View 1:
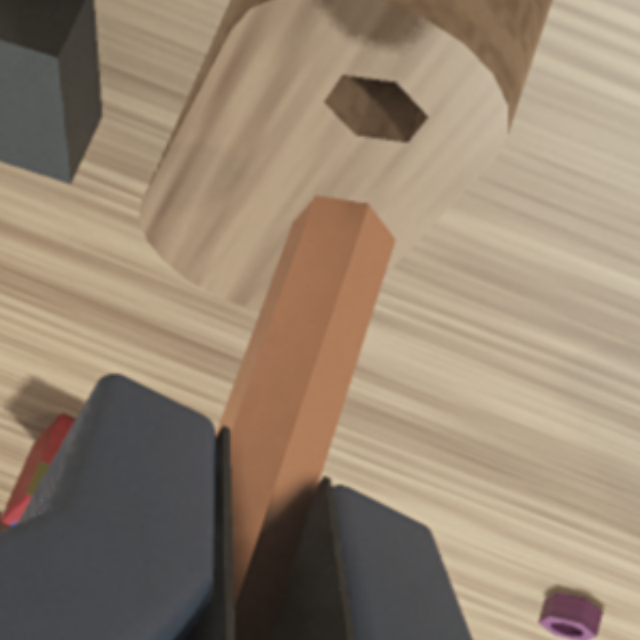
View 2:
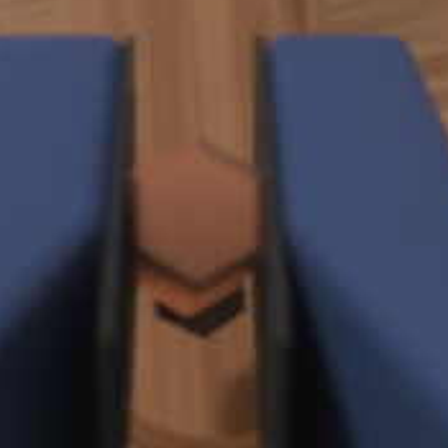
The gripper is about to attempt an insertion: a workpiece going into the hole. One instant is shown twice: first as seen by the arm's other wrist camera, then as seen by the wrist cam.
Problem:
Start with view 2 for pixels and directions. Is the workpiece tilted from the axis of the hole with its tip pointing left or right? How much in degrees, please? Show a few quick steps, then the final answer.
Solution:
Tip at (187, 264)
30 mm back along its center line: (193, 237)
If it were straight, that would be at (186, 171)
The difference has a component of 7.1 px right
At about 15.88 px/mm, that's 7.1 / 15.88 = 0.4 mm
Its tail end leans asin(0.4 / 30) = 1° that way, so its tip points left
Answer: 1° left
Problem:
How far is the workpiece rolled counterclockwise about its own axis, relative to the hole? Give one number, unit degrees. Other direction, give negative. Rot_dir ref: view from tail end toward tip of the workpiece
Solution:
-5
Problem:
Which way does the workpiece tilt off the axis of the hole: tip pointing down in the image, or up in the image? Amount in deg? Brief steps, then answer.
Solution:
Tip at (187, 264)
30 mm back along its center line: (193, 237)
If it were straight, that would be at (186, 171)
The difference has a component of 65.3 px down in the image
At about 15.57 px/mm, that's 65.3 / 15.57 = 4.2 mm
Its tail end leans asin(4.2 / 30) = 8° that way, so its tip points up in the image
Answer: 8° up
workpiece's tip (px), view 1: (345, 226)
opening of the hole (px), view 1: (375, 109)
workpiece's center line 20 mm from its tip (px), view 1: (275, 432)
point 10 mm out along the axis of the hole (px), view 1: (338, 208)
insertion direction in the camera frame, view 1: [0.34, -0.85, 0.40]
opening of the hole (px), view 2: (199, 286)
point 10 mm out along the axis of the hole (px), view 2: (200, 263)
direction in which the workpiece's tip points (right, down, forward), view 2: [-0.02, 0.20, 0.98]
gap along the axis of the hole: 11.3 mm
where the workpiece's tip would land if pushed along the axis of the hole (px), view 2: (188, 289)
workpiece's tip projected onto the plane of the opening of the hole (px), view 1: (387, 113)
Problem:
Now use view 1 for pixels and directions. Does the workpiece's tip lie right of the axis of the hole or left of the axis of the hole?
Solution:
right
